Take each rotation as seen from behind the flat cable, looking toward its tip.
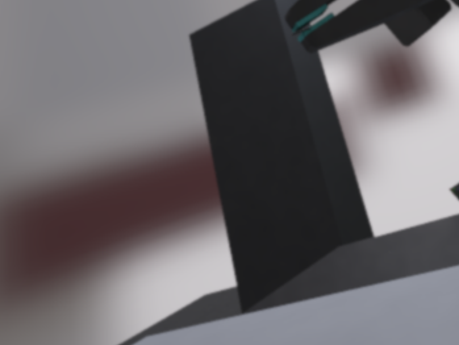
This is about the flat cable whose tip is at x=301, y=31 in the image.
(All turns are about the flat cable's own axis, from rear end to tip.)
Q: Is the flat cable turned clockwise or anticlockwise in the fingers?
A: Anticlockwise
